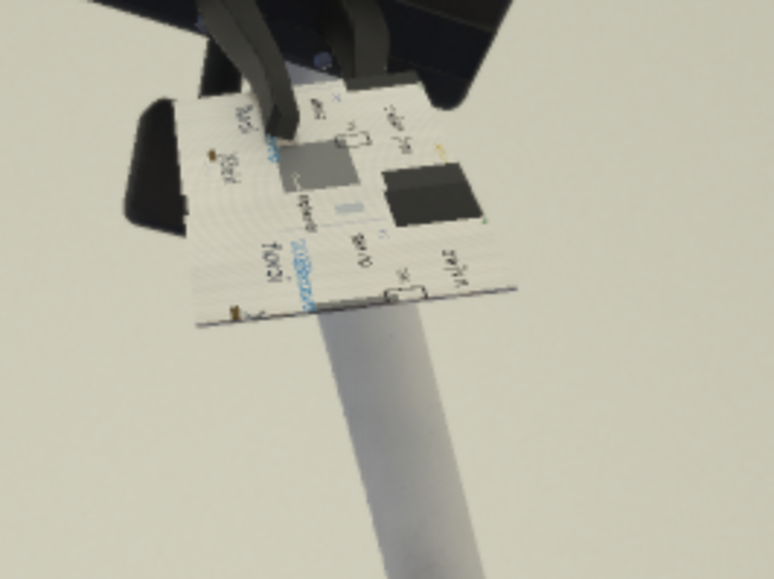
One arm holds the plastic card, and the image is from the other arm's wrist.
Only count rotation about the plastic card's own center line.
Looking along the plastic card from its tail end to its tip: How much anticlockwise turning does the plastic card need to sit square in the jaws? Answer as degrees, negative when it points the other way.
22

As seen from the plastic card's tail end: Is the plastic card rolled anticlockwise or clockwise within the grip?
Clockwise

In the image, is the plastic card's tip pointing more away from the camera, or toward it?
Toward

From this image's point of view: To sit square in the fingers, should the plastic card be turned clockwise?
Yes
